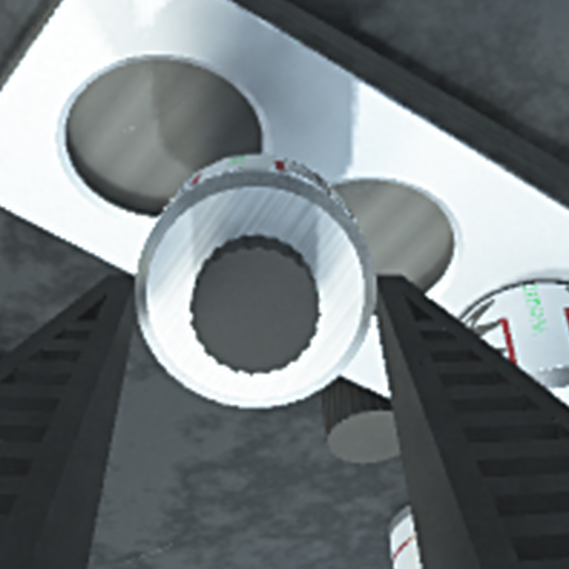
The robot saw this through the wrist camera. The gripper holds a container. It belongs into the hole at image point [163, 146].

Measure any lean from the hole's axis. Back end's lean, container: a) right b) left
b
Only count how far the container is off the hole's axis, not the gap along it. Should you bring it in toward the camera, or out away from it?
In toward the camera
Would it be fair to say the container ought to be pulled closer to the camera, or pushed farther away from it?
pulled
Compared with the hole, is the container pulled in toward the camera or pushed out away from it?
Pushed out
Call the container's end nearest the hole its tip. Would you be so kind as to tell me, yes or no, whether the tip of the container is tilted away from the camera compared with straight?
Yes
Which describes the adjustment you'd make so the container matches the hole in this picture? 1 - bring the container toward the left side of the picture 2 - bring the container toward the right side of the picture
1
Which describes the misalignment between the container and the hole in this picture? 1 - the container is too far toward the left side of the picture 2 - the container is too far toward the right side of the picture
2
